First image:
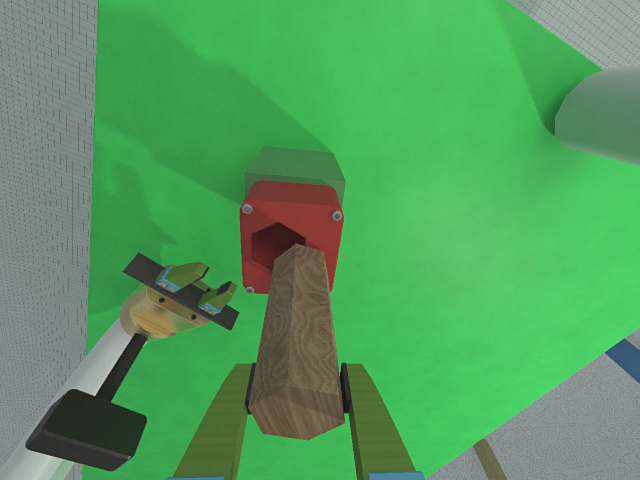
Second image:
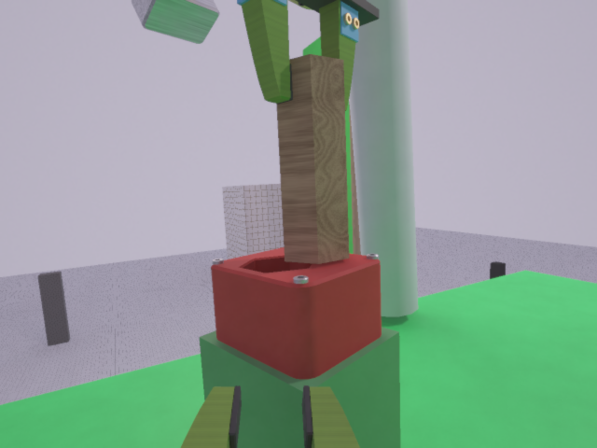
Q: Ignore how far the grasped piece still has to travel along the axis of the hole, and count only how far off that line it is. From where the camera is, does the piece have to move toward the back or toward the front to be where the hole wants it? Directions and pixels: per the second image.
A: front

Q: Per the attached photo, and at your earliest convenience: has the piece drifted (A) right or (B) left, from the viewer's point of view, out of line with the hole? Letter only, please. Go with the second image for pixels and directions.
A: A
